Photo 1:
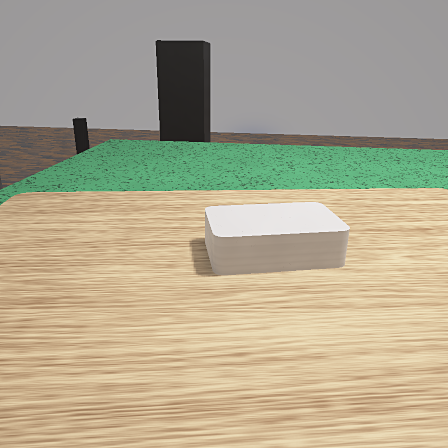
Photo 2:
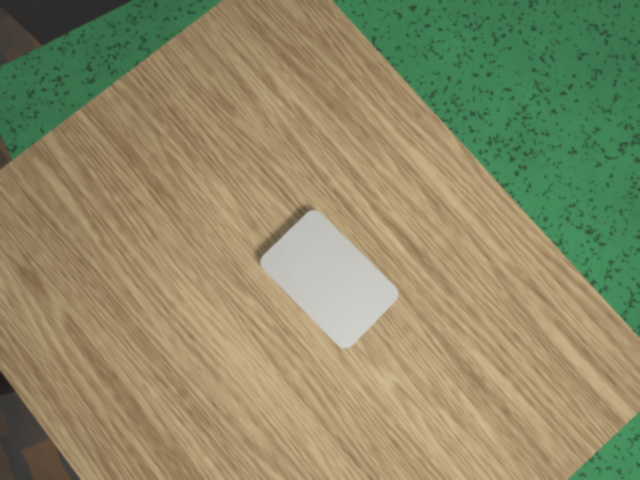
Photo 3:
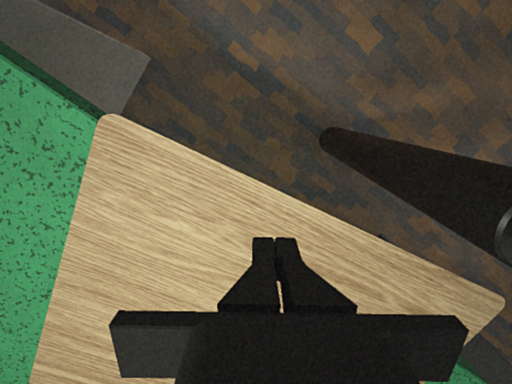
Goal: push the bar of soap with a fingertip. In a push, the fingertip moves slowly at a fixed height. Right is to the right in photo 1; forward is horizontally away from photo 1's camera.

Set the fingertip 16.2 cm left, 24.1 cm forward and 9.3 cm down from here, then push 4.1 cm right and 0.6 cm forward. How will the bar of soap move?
It slides, and turns clockwise by about 15° (seen from above).
